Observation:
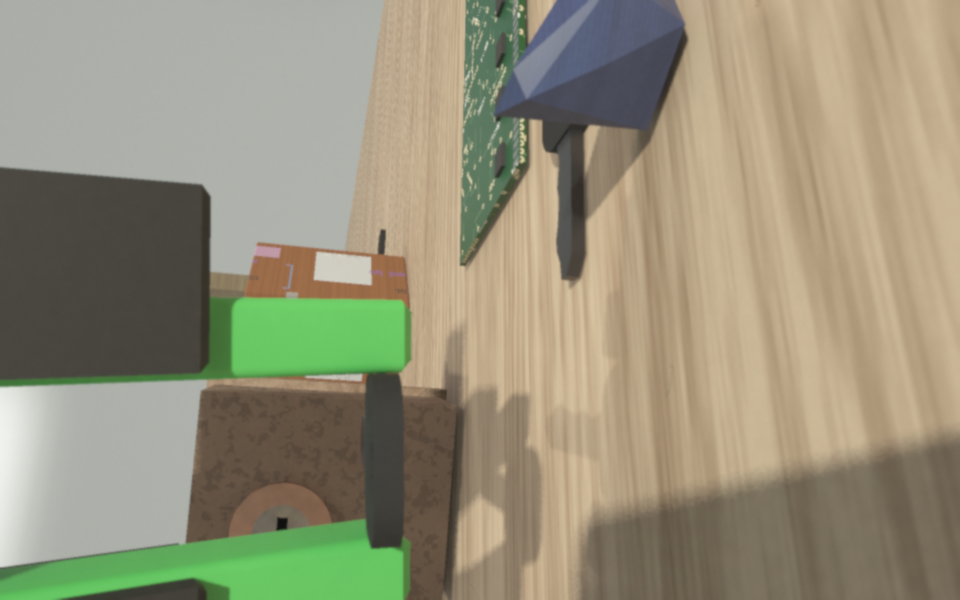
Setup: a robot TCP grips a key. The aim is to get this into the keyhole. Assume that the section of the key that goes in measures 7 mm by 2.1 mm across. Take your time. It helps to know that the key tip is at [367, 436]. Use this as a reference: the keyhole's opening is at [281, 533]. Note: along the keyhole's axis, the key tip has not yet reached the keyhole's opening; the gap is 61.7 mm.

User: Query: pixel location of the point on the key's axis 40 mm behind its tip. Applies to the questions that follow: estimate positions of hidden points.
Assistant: [387, 463]
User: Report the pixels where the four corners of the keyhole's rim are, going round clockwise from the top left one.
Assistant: [277, 517], [288, 517], [285, 550], [274, 550]
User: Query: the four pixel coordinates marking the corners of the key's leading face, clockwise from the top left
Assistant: [360, 429], [373, 429], [373, 442], [360, 443]
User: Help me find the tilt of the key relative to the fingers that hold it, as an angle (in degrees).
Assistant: 73°
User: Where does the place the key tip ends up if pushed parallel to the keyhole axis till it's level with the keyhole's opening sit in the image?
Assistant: [348, 404]
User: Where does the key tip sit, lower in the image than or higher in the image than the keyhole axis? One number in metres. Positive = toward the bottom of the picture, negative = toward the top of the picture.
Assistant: -0.0295
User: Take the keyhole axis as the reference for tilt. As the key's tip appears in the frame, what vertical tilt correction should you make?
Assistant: Tip tilted up
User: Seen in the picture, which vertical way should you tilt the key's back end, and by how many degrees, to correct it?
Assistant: Down, 3°
